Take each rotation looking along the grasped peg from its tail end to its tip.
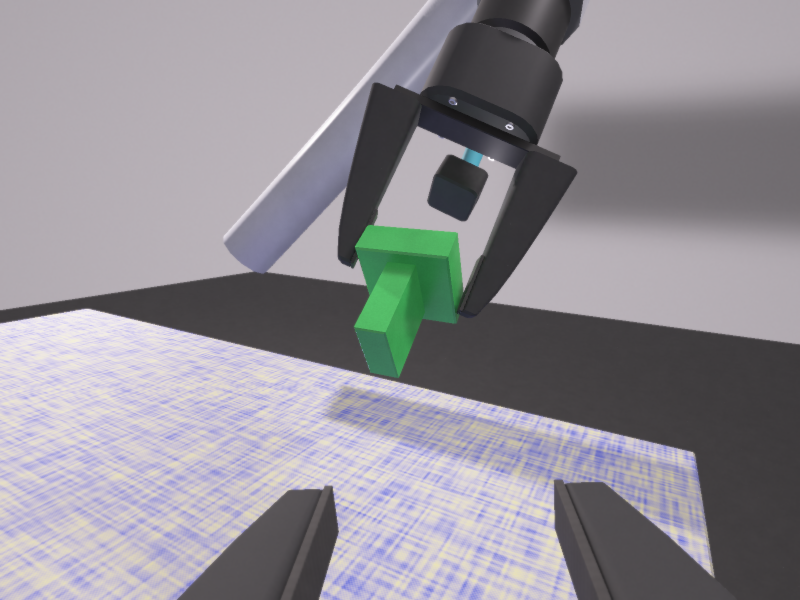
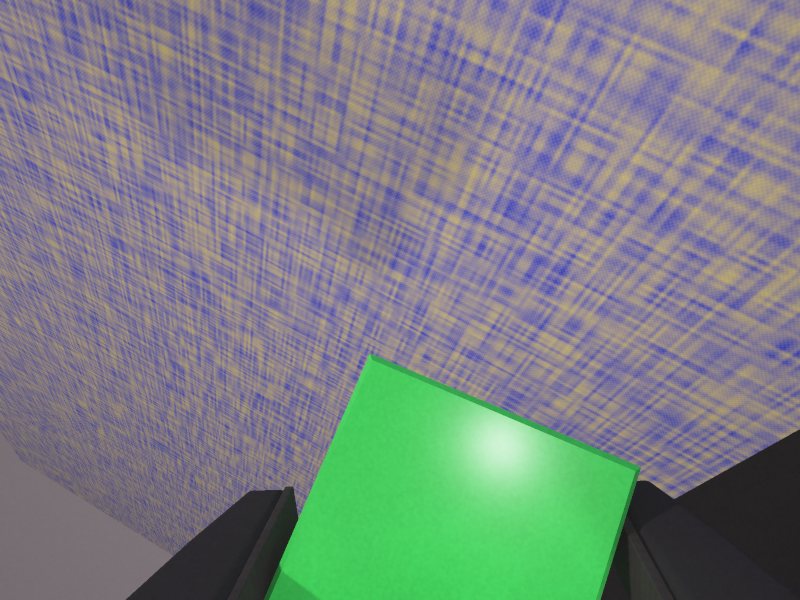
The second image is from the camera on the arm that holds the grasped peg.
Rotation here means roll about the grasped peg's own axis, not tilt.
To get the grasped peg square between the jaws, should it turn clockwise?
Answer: no

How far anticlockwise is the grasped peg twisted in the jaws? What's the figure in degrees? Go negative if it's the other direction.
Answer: -25.3
